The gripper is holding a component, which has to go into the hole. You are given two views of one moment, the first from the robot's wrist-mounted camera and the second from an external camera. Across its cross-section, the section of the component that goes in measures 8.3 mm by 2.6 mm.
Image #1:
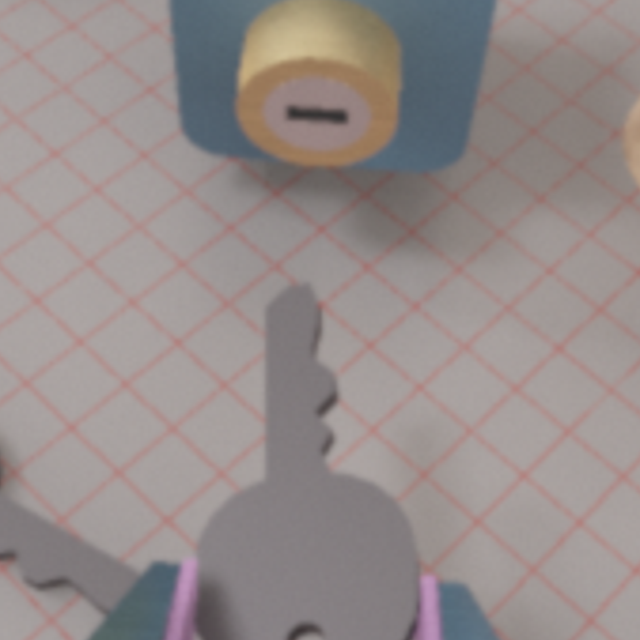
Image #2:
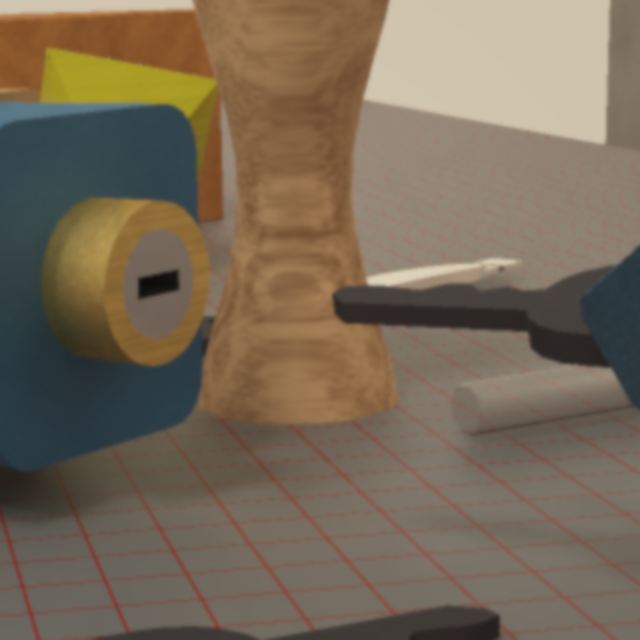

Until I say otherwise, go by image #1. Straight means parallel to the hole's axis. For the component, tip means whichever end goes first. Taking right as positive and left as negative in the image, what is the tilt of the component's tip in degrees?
-5°
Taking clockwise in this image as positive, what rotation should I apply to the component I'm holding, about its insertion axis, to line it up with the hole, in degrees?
+11°
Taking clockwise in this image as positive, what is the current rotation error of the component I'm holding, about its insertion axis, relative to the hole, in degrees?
-11°
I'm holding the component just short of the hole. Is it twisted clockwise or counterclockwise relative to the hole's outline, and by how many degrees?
Counterclockwise, 11 degrees.
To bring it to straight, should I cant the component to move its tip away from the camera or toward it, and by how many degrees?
Tip toward the camera, 2°
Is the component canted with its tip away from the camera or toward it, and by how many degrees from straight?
Tip away from the camera, 2°
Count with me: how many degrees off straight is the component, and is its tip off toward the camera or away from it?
2 degrees, away from the camera.
